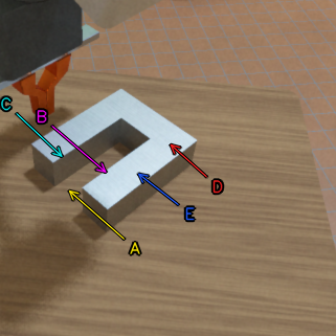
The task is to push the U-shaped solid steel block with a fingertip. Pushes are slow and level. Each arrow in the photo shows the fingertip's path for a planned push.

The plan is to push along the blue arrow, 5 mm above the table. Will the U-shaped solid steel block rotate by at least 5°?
No.

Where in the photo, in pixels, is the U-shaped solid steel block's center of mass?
(118, 151)

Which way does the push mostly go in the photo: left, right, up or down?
left

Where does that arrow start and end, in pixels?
From (178, 204) to (138, 174)
